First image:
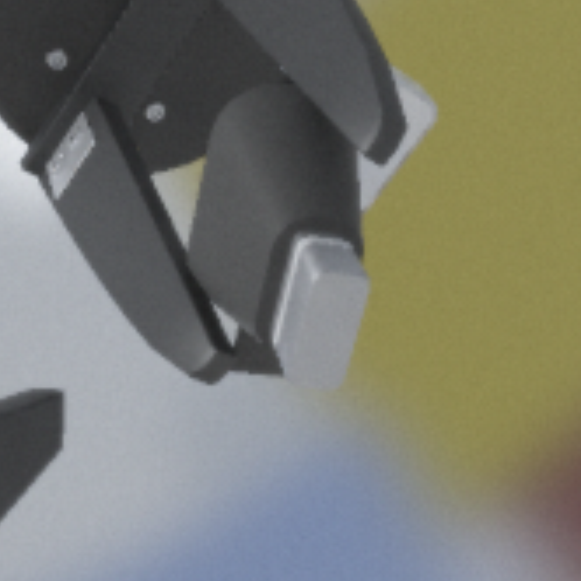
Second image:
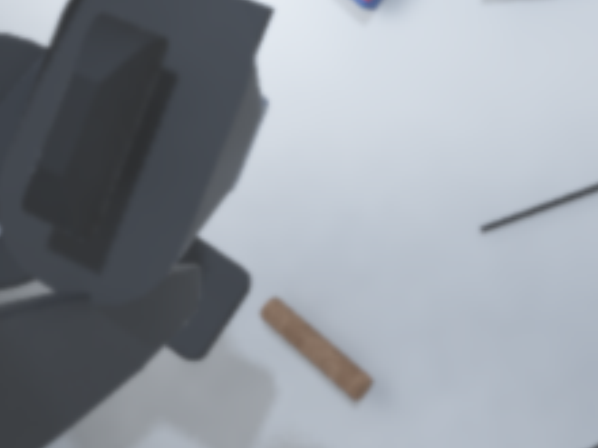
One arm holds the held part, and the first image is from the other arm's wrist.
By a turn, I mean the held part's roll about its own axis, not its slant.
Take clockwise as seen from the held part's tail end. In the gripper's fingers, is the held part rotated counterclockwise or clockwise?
Clockwise

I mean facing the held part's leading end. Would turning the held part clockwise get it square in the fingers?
Yes
